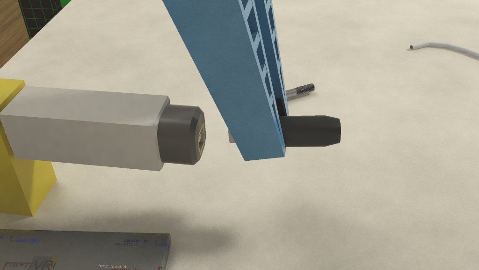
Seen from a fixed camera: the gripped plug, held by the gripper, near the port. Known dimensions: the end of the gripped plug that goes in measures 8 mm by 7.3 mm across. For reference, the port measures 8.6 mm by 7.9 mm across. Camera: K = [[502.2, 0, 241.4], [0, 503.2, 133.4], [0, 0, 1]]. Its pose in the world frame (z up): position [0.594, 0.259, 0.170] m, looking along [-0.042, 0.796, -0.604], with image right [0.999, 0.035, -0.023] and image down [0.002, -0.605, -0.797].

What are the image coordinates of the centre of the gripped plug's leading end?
(229, 132)
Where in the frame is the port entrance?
(201, 139)
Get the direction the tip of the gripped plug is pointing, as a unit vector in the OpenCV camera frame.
[-1.00, 0.01, 0.07]
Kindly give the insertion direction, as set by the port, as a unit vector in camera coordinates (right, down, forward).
[-0.99, -0.08, 0.14]
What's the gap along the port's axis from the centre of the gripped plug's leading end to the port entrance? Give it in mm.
9.7 mm
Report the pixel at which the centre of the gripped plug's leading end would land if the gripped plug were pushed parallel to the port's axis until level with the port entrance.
(207, 130)
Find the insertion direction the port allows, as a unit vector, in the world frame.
[-0.99, 0.12, 0.00]
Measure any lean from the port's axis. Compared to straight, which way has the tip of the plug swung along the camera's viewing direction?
Toward the camera
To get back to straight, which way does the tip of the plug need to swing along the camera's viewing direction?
Away from the camera
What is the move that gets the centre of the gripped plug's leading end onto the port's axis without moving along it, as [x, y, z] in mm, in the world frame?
[-1.3, -10.3, 3.3]
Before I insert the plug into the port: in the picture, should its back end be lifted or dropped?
Dropped
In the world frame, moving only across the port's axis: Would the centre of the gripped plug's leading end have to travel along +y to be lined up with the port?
no
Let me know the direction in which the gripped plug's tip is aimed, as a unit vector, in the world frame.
[-1.00, 0.01, -0.03]
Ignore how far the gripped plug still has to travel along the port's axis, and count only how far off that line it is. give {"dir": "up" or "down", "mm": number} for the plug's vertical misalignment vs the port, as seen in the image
{"dir": "up", "mm": 3.8}
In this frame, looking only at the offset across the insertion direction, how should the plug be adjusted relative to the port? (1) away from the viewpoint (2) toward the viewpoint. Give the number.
2
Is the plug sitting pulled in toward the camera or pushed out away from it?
Pushed out away from the camera, 10.2 mm.
